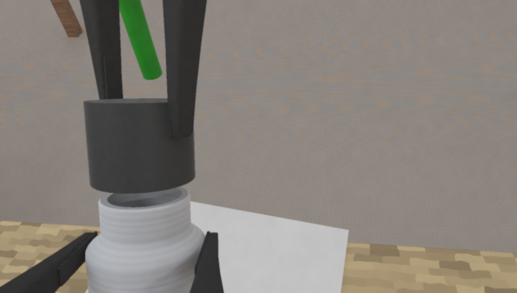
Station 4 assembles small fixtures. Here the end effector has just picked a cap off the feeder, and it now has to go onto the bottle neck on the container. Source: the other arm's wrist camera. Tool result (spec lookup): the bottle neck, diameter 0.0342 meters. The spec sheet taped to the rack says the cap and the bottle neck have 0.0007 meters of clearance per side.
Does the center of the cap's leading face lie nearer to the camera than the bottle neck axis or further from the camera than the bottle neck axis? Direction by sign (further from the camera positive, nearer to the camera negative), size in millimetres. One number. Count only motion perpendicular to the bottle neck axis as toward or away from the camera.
0.0
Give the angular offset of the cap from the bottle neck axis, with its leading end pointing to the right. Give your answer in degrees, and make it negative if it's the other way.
0
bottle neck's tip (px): [145, 195]
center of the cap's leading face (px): [144, 179]
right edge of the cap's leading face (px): [194, 175]
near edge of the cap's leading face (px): [145, 193]
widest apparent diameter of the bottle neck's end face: 88 px
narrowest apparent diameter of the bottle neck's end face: 24 px
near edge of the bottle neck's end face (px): [146, 208]
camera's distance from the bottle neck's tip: 15.2 cm
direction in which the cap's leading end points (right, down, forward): [0.00, 0.99, 0.16]
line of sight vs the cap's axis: 76°
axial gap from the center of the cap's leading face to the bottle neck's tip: 6.6 mm
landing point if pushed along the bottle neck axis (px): [145, 195]
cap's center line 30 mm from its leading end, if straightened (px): [140, 101]
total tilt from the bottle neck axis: 0°
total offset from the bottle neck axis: 0.0 mm
